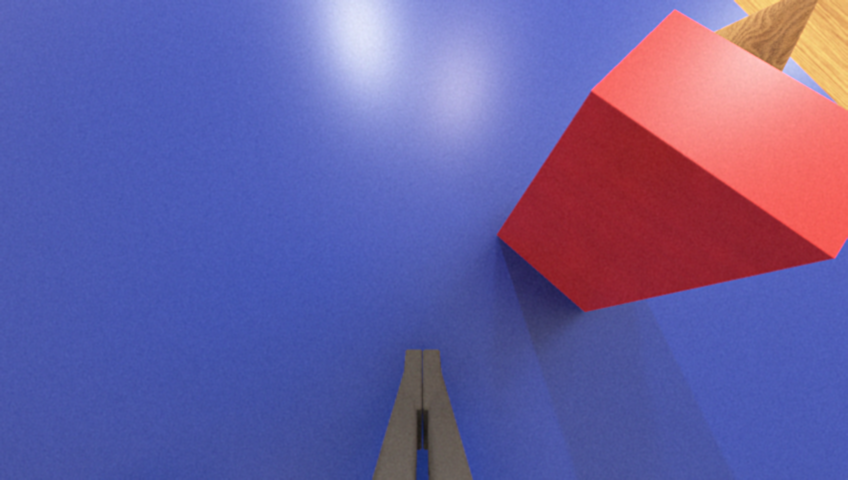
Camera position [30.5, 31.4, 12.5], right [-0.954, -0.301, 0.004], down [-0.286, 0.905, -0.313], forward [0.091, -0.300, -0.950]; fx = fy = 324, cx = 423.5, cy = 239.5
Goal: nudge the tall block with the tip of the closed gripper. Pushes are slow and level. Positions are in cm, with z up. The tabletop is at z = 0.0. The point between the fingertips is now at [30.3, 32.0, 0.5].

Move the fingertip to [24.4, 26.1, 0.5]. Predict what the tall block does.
It slides, and turns counterclockwise by about 50° (seen from above).

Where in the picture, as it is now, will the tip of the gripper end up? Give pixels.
[615, 260]
